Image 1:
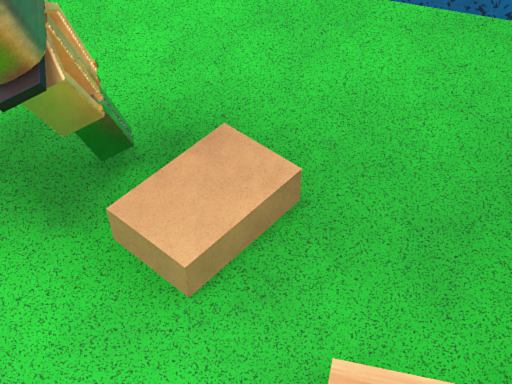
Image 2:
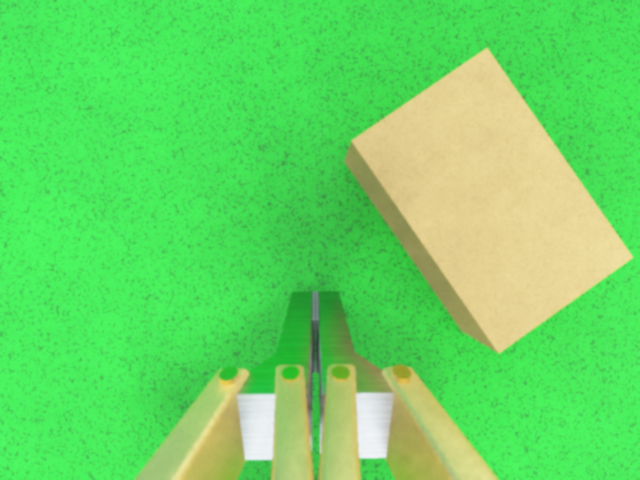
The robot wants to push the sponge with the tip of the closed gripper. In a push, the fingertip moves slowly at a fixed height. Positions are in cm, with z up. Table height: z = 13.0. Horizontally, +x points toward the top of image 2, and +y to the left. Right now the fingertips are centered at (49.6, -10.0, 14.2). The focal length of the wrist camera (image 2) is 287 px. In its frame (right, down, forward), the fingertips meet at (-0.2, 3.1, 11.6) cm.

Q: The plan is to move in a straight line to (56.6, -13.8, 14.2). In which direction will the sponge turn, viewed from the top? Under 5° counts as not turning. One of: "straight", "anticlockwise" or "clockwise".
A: clockwise

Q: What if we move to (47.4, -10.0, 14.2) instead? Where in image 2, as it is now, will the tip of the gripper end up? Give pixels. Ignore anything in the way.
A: (315, 369)
